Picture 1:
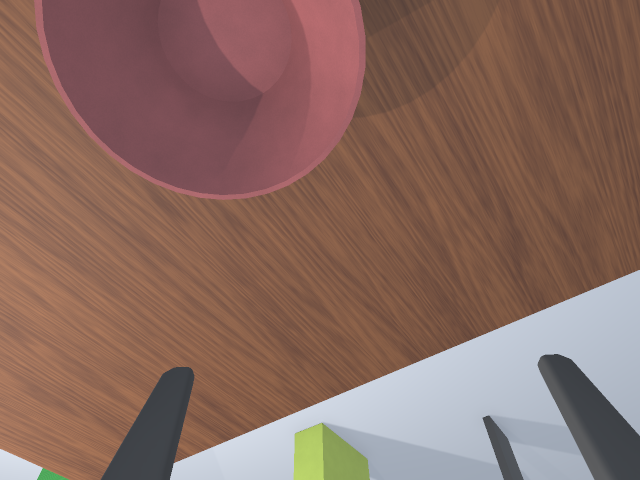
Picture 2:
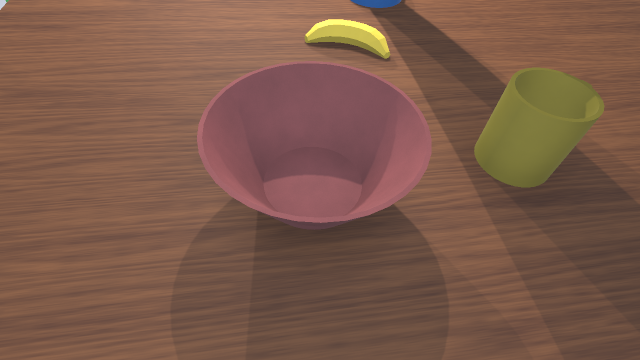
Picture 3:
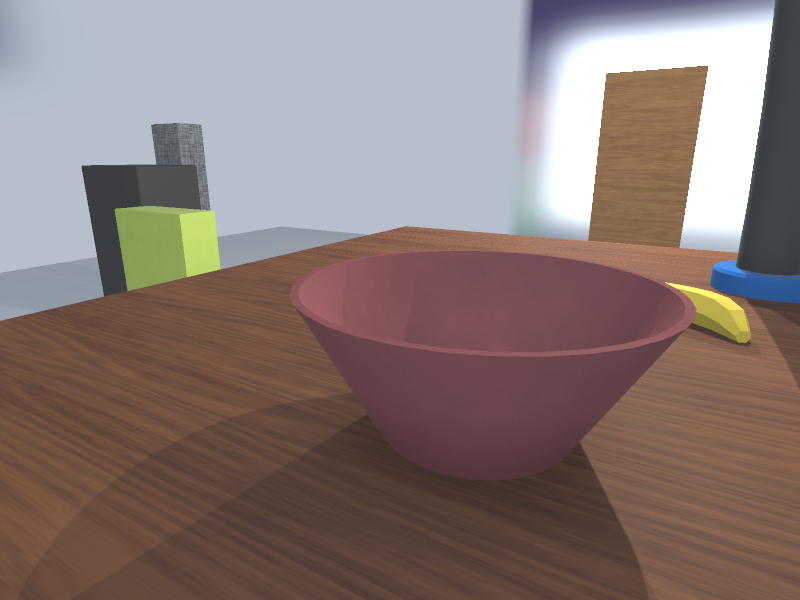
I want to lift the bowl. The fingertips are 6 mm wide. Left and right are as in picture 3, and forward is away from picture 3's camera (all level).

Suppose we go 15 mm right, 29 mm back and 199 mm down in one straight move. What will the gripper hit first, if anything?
Nothing
